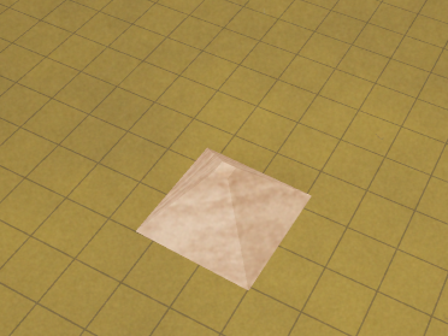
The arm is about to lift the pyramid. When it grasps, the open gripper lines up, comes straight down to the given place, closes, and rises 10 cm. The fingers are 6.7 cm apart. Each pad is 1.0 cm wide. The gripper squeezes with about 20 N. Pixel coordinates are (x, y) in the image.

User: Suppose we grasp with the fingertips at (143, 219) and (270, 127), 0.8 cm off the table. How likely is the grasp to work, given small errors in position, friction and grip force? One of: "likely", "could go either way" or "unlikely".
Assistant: unlikely
